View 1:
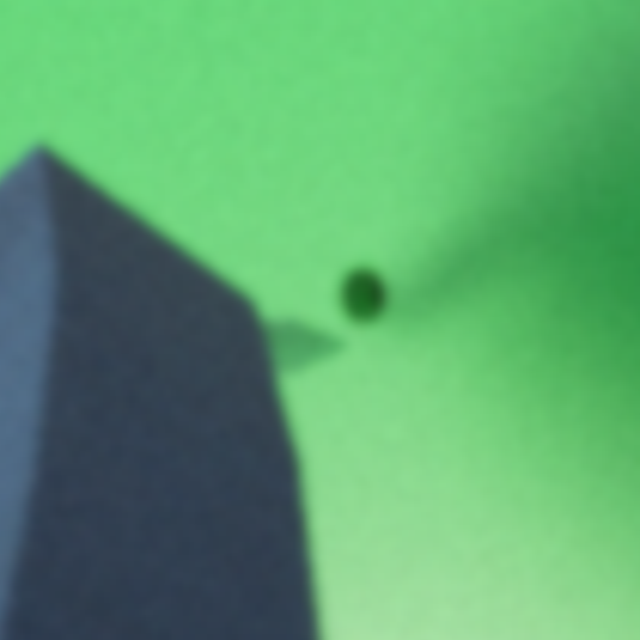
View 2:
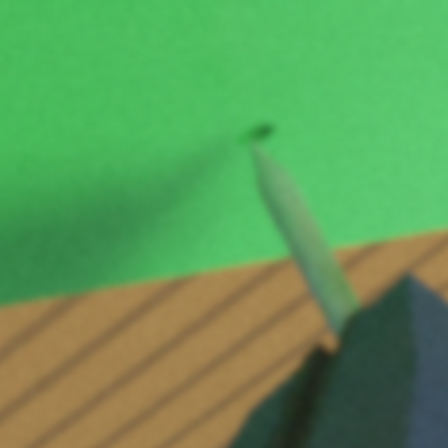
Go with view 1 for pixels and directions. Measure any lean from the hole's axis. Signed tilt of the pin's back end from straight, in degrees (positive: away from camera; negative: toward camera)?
+5°

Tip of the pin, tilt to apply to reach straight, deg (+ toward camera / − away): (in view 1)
-5°

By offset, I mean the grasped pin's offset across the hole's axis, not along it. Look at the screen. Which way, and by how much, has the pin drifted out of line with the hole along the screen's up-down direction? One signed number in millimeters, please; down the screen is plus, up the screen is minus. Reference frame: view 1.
+2.3 mm

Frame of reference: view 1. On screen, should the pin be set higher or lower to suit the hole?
higher

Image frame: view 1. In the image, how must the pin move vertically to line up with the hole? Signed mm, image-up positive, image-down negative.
+2.3 mm
